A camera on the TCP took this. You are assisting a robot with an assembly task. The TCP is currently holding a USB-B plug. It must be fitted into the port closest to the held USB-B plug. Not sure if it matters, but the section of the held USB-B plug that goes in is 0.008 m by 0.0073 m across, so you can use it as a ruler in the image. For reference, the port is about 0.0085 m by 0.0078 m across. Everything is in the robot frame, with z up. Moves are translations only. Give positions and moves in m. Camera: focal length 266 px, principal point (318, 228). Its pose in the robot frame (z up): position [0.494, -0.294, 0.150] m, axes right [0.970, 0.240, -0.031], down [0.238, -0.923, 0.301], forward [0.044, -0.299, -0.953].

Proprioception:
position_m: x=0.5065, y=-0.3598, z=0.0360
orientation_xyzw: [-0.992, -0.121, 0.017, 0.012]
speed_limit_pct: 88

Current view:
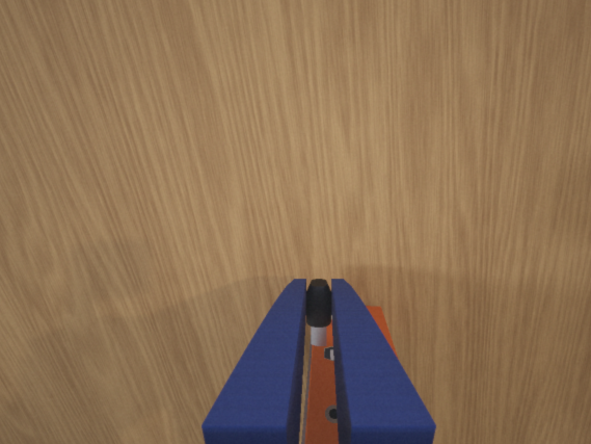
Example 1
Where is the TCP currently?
x=0.5065, y=-0.3598, z=0.0360
